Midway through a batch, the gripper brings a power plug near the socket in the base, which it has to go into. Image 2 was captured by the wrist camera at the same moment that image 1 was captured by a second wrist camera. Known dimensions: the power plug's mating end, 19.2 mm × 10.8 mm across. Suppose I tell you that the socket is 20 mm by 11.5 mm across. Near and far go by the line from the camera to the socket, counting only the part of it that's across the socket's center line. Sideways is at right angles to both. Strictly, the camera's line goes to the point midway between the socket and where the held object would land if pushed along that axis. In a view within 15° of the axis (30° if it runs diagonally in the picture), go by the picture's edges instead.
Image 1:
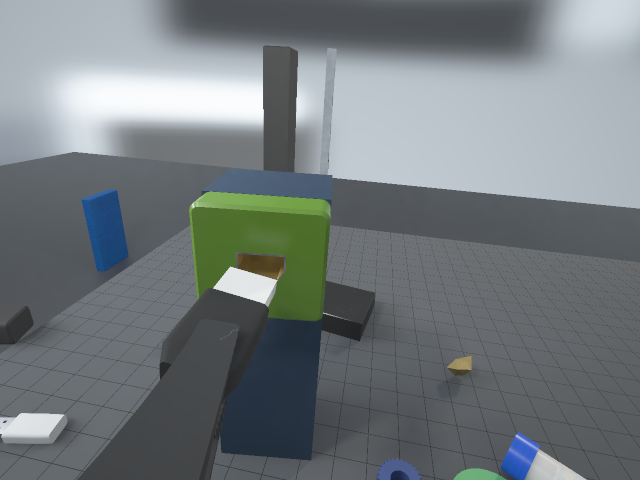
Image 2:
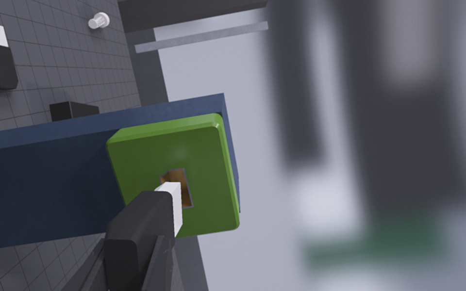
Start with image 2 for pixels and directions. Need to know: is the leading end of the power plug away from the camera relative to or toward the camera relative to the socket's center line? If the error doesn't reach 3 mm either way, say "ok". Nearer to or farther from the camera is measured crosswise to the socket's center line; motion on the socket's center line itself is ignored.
ok
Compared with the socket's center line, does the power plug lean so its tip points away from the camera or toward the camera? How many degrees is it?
Away, 5°
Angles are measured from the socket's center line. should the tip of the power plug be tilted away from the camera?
no
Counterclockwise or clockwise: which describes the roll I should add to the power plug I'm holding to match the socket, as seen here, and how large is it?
Counterclockwise, 9°.
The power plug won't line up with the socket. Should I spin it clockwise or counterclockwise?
Spin it 9° counterclockwise.
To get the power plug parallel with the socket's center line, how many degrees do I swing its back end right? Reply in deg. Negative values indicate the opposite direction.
8
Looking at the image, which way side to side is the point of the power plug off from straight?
Right
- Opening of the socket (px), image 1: (260, 267)
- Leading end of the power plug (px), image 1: (252, 284)
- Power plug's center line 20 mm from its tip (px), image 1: (231, 316)
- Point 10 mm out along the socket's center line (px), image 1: (256, 278)
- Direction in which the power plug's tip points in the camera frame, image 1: [0.20, -0.45, 0.87]
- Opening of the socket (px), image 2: (175, 189)
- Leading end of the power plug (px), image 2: (169, 202)
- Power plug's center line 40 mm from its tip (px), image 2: (132, 252)
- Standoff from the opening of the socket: 13.3 mm
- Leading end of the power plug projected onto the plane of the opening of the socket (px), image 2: (174, 188)
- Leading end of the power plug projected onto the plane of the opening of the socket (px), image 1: (259, 268)
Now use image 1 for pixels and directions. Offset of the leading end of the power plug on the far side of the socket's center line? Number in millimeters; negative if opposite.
0.7
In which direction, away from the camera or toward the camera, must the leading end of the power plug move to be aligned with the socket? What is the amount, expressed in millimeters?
Toward, 0.7 mm
